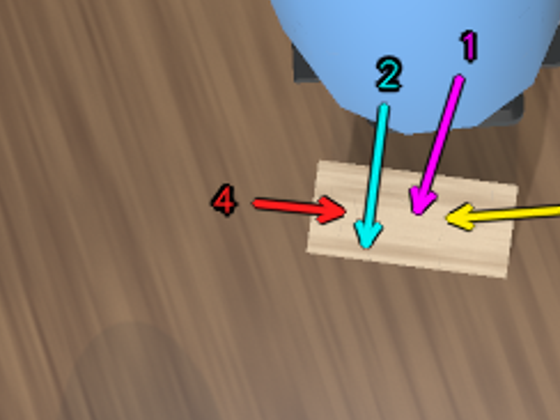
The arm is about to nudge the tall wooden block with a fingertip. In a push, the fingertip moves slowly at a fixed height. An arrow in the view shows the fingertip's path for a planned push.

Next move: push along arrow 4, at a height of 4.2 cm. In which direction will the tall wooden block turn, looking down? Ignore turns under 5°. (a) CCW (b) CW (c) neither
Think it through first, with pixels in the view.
The push goes from (256, 203) to (340, 211).
In the view, it goes mostly right.
The center of mass is at (419, 219).
The push's line passes through the center of mass.
Pushing right, through the center of mass, slides it with almost no turn.
Answer: c
